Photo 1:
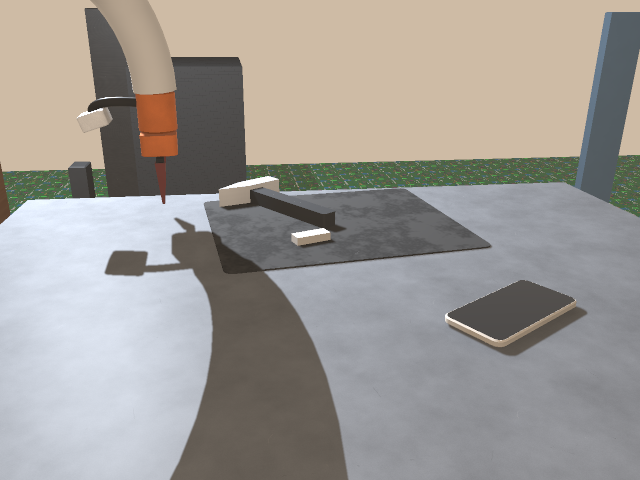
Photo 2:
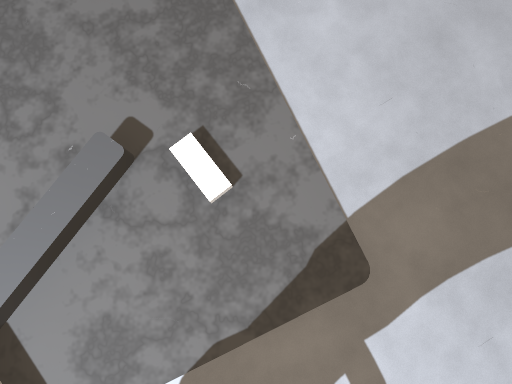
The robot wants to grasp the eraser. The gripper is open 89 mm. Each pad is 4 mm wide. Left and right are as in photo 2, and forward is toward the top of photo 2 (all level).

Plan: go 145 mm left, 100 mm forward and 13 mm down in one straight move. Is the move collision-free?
Yes.
